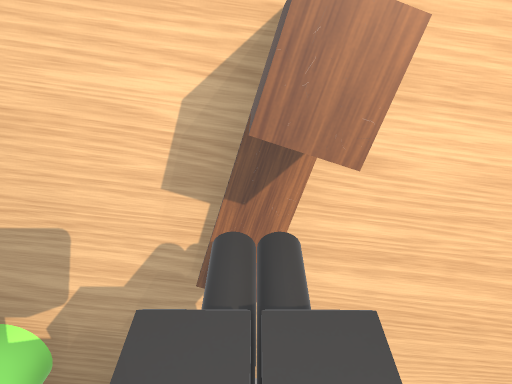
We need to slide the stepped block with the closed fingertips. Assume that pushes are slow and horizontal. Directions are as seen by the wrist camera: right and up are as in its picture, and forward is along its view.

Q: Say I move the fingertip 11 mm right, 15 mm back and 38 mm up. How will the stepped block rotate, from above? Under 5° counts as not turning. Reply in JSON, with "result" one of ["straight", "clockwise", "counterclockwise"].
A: {"result": "straight"}
